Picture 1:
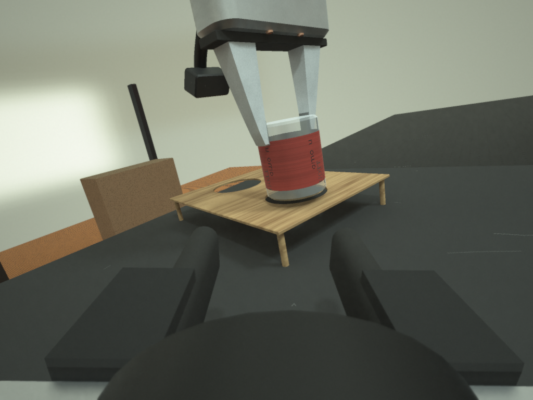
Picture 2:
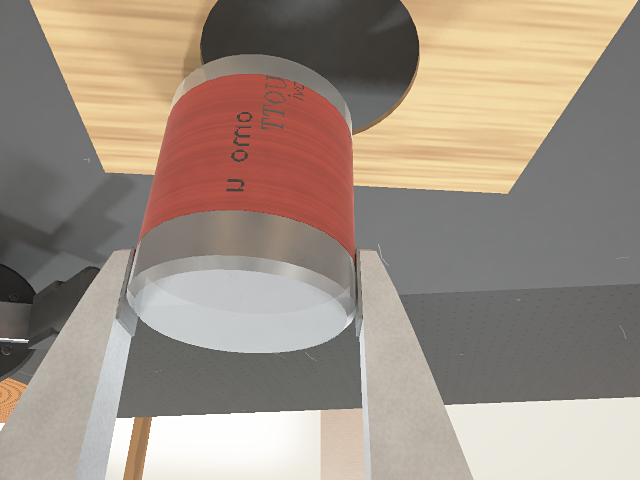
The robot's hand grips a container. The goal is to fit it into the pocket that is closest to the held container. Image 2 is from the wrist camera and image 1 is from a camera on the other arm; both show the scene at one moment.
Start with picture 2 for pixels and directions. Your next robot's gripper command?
Move the container 13 mm to the right and 15 mm nearer to the camera. Then guide it straight in.
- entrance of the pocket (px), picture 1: (295, 193)
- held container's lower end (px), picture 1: (296, 191)
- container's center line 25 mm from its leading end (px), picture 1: (292, 163)
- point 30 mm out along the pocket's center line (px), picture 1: (290, 162)
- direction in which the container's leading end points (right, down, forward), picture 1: [0.19, 0.94, 0.30]
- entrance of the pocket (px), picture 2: (310, 67)
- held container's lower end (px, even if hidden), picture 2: (263, 123)
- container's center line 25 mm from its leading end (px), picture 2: (256, 192)
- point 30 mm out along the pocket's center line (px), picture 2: (309, 149)
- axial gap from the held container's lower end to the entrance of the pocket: 7 mm
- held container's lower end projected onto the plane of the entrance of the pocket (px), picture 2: (264, 105)
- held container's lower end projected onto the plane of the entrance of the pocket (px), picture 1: (297, 199)
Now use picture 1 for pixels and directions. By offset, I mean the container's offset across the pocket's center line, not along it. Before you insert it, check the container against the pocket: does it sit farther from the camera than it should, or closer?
Closer
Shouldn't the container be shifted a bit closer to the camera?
No
